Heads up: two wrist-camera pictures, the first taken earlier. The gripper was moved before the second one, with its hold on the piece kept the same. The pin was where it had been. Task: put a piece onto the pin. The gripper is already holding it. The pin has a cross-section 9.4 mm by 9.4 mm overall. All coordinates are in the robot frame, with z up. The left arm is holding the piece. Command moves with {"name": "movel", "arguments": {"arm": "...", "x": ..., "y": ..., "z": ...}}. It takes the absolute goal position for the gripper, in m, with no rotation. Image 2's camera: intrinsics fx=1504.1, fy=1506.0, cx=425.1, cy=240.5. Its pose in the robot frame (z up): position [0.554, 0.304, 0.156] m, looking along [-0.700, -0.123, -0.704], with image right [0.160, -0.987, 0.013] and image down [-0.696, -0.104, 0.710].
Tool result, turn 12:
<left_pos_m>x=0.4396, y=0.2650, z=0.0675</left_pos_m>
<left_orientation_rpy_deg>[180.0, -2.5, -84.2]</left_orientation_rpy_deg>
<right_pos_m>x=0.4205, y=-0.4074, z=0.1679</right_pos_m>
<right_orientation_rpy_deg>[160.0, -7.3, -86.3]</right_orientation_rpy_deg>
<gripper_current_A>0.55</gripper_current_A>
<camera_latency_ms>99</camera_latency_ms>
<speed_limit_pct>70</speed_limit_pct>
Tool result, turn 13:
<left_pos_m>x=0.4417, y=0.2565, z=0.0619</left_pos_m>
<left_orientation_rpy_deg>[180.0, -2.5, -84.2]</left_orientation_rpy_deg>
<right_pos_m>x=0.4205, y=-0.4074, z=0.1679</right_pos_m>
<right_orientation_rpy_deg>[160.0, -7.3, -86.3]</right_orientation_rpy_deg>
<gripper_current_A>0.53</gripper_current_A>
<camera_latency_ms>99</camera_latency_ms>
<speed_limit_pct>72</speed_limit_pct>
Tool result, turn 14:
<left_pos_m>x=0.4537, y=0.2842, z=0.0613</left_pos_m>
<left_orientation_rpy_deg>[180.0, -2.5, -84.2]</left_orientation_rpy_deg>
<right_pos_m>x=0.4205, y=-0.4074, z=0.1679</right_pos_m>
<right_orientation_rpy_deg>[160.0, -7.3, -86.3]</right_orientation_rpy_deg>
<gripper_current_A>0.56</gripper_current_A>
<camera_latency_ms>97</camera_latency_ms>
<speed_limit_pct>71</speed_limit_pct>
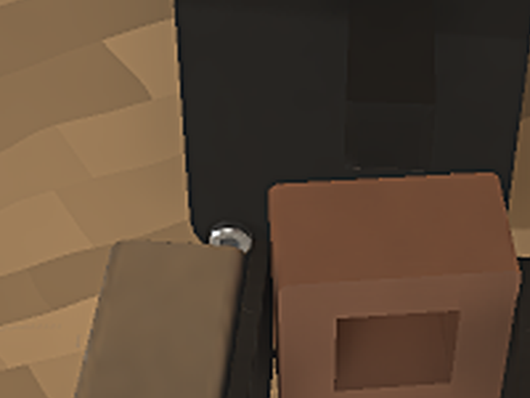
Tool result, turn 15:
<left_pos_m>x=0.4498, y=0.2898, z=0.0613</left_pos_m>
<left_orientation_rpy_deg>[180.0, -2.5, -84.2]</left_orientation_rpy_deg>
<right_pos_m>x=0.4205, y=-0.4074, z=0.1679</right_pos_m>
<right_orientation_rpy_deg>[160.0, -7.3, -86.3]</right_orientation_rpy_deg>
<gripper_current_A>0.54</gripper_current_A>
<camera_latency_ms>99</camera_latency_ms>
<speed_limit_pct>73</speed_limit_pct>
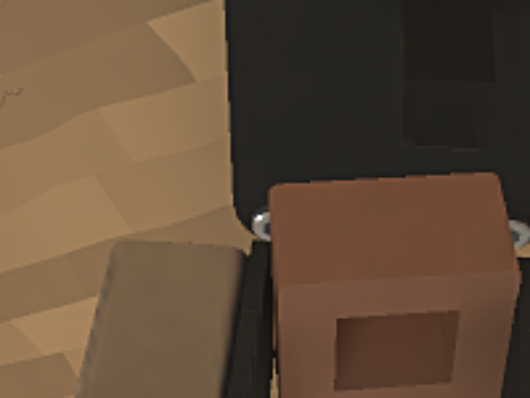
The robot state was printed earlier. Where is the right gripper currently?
x=0.4205, y=-0.4074, z=0.1679
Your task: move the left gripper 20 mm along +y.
{"name": "movel", "arguments": {"arm": "left", "x": 0.4498, "y": 0.3098, "z": 0.0613}}
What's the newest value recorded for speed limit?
73%
